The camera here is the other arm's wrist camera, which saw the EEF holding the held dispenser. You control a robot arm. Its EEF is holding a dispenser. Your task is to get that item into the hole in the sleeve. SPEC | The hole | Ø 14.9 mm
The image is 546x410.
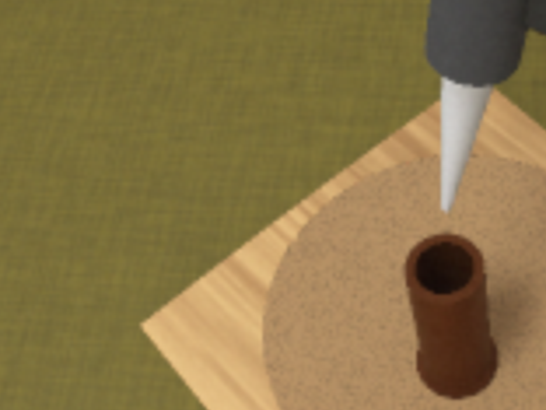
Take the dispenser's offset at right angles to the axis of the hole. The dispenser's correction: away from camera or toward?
Toward the camera.
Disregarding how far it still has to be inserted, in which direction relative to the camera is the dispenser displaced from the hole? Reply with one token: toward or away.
away
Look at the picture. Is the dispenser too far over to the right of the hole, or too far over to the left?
right
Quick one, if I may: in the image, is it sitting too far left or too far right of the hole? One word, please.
right
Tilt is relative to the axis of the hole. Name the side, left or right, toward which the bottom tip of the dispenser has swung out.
left
